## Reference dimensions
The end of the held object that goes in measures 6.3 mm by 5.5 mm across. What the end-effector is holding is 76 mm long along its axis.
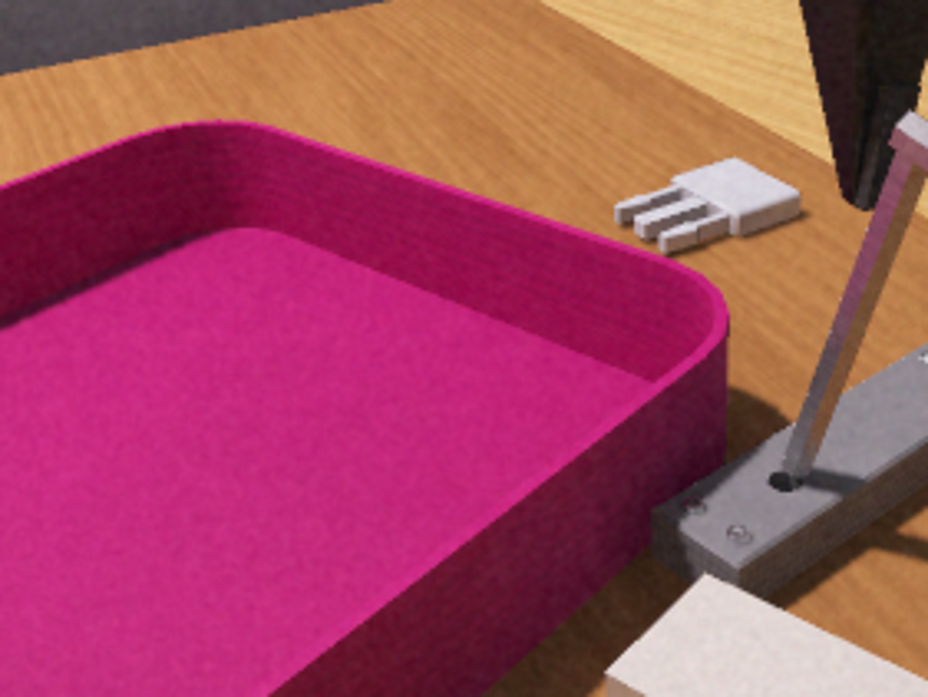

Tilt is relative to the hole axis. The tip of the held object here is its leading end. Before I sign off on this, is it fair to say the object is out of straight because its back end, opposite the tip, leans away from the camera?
No
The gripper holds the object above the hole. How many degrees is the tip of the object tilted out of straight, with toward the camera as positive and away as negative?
-10°
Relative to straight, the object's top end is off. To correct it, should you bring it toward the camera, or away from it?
away
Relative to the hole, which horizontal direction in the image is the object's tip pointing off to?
Left
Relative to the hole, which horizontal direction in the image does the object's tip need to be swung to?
Right
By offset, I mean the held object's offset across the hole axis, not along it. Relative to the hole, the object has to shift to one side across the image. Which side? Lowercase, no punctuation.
left
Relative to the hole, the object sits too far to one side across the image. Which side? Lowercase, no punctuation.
right
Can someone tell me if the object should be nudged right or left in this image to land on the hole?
It should be nudged left.
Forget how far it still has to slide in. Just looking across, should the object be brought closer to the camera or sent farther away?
closer
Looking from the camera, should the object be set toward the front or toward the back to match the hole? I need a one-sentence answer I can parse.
It should be set toward the front.
